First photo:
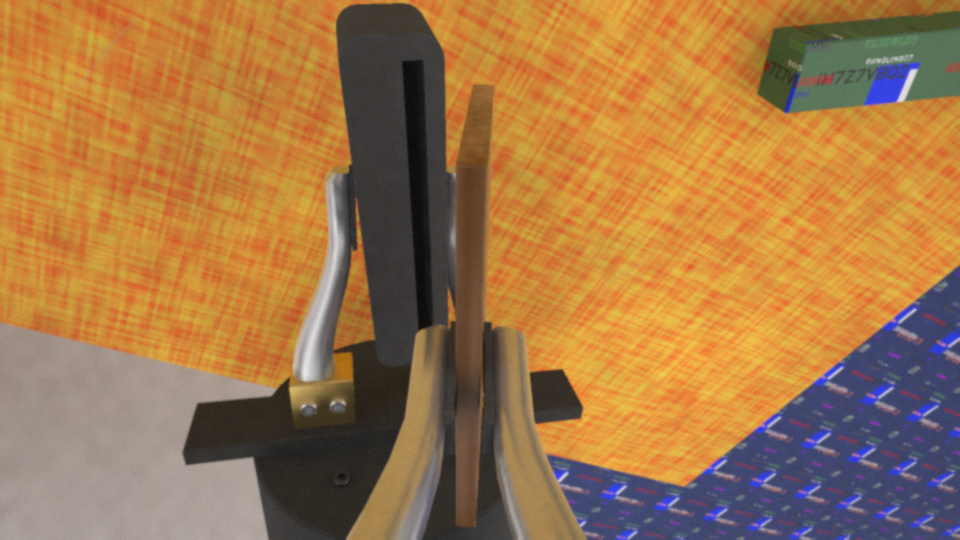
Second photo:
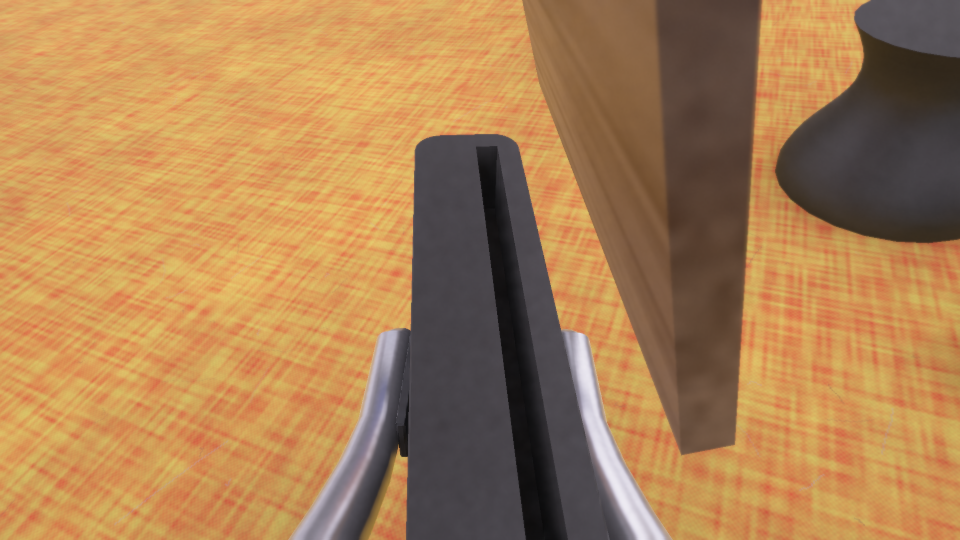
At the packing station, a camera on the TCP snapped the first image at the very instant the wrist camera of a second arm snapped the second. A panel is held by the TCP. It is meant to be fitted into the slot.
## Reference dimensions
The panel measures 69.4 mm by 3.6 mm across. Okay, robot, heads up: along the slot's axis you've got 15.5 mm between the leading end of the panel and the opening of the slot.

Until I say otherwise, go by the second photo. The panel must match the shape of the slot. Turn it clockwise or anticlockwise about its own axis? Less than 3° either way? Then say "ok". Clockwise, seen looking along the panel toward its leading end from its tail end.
ok

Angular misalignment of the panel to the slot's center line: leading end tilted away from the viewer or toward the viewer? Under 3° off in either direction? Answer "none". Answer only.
none

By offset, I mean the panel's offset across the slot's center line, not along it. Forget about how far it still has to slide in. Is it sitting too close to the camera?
No

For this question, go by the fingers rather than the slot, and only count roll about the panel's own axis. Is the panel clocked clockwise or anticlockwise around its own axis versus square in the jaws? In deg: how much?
0°

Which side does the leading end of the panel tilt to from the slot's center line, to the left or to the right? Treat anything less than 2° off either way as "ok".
right

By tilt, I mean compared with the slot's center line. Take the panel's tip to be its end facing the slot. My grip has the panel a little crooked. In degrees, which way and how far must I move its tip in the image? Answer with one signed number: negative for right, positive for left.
16°

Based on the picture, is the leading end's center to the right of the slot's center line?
yes

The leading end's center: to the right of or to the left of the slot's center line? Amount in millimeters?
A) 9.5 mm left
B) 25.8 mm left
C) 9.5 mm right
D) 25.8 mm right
C
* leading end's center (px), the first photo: (479, 259)
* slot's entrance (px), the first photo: (420, 222)
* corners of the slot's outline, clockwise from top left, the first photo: (401, 60), (423, 59), (433, 333), (418, 336)
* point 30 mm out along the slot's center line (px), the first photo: (444, 313)
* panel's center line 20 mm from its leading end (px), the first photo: (473, 321)
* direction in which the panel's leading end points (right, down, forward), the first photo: [0.04, -0.54, 0.84]
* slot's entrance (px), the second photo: (507, 282)
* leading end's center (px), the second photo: (595, 189)
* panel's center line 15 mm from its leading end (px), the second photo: (576, 66)
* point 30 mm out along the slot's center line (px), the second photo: (521, 70)
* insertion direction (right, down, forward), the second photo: [-0.01, 0.71, 0.70]
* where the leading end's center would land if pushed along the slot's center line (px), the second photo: (577, 280)
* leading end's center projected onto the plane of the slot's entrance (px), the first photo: (463, 219)
